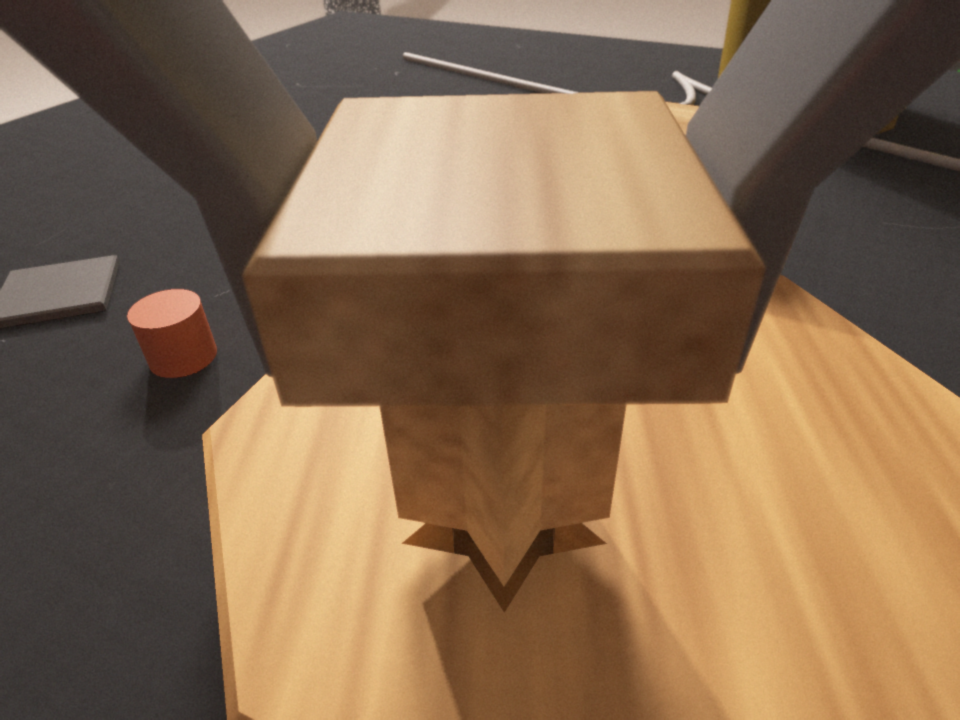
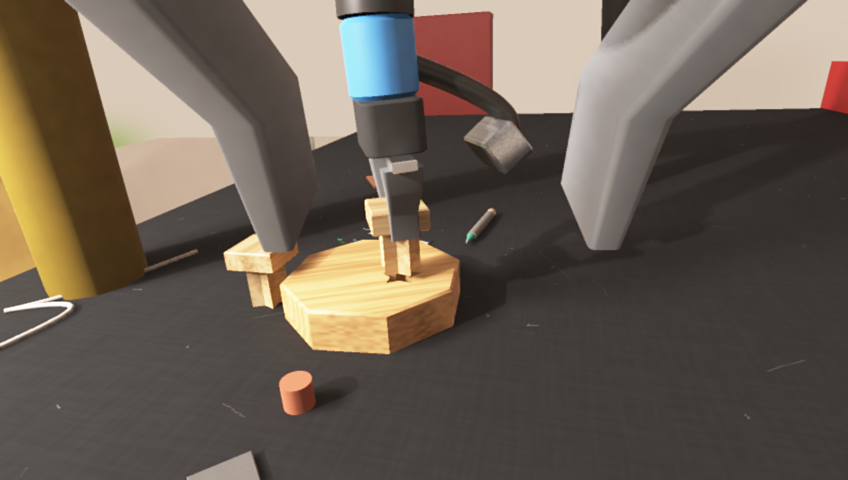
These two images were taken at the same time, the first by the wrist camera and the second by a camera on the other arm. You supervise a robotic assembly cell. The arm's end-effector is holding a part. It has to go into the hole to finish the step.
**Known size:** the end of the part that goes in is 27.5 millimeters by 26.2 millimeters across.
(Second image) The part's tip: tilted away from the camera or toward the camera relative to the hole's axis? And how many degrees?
0°
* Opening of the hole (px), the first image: [503, 516]
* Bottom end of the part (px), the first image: [503, 491]
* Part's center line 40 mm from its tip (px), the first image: [500, 223]
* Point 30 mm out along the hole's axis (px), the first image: [502, 348]
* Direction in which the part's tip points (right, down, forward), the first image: [0.03, 0.78, 0.63]
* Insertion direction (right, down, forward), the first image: [0.03, 0.78, 0.63]
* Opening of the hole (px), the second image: [400, 275]
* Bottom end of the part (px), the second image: [400, 268]
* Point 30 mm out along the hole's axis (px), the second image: [398, 235]
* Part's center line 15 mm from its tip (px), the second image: [398, 248]
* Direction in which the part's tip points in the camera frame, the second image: [0.05, 0.93, 0.37]
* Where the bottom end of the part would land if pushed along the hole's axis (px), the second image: [400, 275]
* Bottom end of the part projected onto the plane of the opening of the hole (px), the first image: [503, 516]
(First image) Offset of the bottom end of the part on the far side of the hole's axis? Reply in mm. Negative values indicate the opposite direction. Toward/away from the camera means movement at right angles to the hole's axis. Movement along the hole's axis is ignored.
0.0
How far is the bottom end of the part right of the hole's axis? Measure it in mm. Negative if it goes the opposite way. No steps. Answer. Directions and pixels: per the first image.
0.0
